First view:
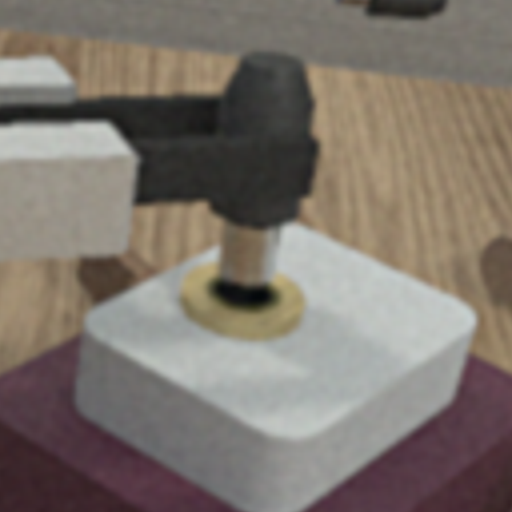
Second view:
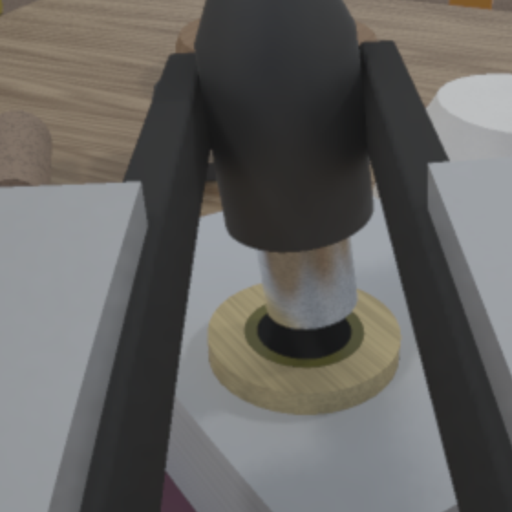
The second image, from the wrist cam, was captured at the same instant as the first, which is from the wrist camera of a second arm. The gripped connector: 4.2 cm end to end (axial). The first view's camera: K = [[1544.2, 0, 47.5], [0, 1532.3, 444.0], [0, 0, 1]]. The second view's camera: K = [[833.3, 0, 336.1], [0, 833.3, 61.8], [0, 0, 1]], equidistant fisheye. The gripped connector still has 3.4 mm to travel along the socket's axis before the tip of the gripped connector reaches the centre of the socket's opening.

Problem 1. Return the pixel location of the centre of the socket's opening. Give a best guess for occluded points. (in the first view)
[243, 292]
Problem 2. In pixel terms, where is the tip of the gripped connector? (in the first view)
[244, 280]
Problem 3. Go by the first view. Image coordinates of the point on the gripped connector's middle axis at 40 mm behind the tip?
[271, 72]
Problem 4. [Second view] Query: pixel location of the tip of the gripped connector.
[313, 311]
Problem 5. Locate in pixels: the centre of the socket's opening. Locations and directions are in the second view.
[304, 330]
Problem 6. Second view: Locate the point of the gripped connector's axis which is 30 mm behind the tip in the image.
[280, 80]
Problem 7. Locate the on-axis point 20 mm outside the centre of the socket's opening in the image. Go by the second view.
[308, 187]
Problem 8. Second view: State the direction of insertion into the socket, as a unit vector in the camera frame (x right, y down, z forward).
[-0.04, 0.95, 0.32]
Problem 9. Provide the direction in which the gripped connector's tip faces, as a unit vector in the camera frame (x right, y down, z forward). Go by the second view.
[0.10, 0.94, 0.33]
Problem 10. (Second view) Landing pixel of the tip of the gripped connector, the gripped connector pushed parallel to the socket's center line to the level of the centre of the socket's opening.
[312, 333]
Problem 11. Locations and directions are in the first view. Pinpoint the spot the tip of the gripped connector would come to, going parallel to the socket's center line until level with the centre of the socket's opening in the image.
[241, 295]
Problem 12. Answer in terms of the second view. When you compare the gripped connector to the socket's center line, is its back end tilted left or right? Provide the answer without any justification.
left
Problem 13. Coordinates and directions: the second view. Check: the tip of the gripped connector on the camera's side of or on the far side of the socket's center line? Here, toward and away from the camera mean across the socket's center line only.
camera's side
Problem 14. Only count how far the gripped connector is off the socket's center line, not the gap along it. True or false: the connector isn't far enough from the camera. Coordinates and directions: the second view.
True
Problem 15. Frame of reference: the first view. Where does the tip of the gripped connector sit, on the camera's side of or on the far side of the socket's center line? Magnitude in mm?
camera's side, 1.2 mm
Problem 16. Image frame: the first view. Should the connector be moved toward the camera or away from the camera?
away from the camera
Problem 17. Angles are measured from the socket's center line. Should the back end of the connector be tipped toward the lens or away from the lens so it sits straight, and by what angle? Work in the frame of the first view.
Toward the lens, 7.2°
